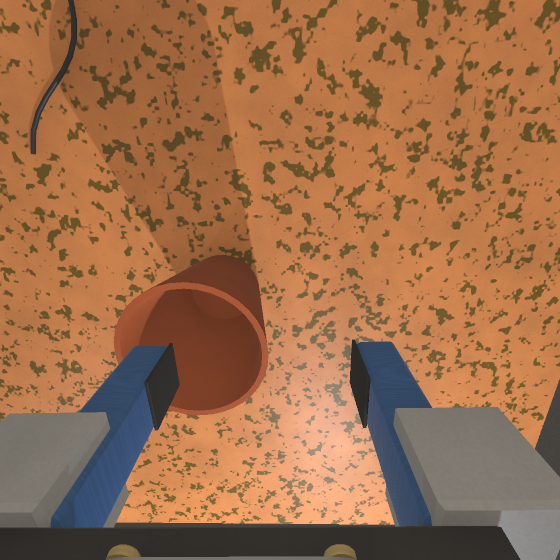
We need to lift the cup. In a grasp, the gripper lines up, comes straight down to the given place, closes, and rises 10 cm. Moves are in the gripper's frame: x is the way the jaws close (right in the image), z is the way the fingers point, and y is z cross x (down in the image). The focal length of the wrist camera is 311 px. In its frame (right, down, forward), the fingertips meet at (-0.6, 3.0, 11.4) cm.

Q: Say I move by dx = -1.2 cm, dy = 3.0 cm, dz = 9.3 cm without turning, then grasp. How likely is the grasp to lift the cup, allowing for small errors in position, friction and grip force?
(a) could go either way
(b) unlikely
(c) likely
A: c

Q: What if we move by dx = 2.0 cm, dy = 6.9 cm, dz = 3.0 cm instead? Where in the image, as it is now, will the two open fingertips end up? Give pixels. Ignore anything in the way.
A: (249, 439) and (370, 438)

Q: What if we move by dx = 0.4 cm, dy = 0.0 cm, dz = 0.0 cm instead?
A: (187, 364) and (361, 361)

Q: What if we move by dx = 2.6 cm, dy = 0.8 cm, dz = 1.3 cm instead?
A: (250, 360) and (405, 358)

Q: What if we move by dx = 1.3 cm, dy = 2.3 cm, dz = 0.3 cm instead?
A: (220, 406) and (380, 404)

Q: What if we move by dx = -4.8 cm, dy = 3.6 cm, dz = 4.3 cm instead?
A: (124, 374) and (242, 372)

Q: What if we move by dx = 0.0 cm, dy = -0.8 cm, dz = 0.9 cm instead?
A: (180, 332) and (347, 329)

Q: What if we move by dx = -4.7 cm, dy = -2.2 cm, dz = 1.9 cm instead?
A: (69, 292) and (226, 289)
